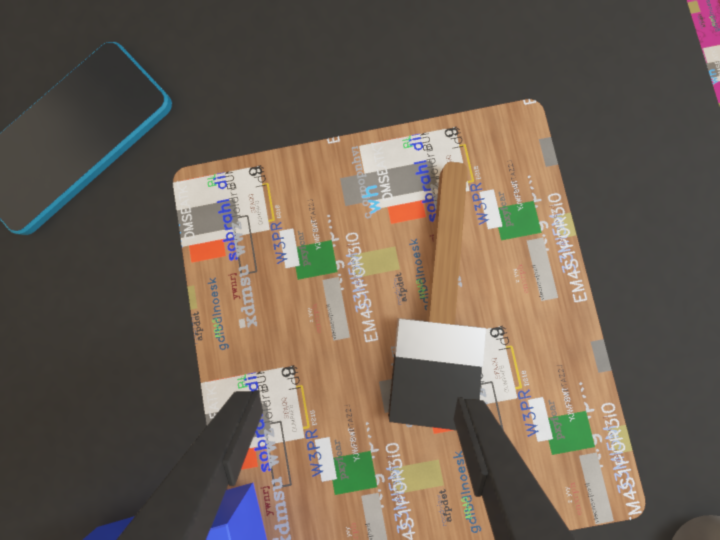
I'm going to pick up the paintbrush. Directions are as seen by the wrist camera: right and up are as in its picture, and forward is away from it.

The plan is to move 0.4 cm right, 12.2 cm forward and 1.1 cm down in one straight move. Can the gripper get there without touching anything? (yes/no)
no
